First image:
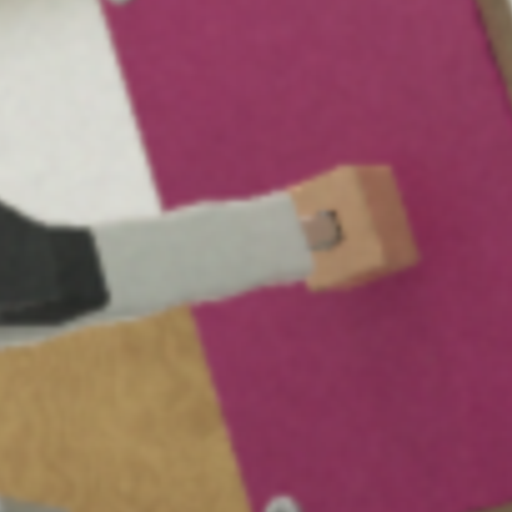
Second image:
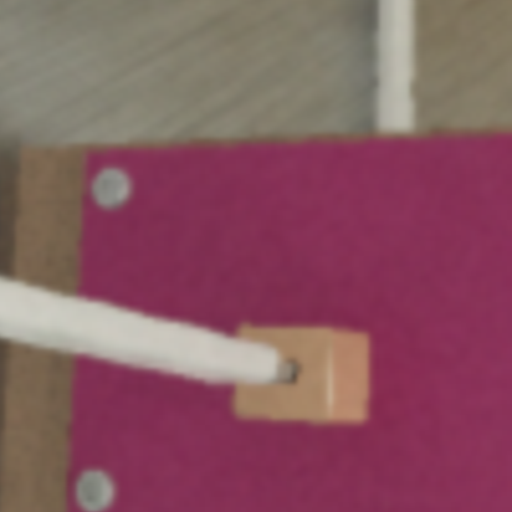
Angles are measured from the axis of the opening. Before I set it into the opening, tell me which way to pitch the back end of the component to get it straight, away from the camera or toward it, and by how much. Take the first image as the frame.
Toward the camera by 3°
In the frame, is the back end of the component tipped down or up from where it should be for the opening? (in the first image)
down
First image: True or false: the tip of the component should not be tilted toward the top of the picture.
True
